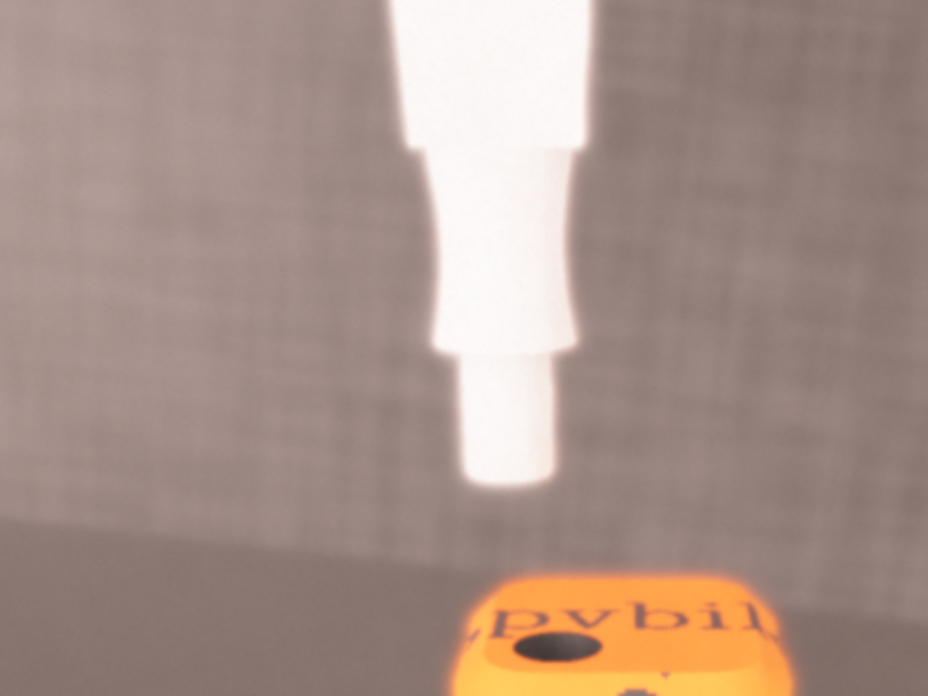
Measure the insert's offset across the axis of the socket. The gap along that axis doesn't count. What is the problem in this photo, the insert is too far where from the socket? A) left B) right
A
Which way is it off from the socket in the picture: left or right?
Left
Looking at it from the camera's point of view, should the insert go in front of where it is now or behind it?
front
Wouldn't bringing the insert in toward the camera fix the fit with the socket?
Yes
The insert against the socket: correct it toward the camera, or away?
toward the camera
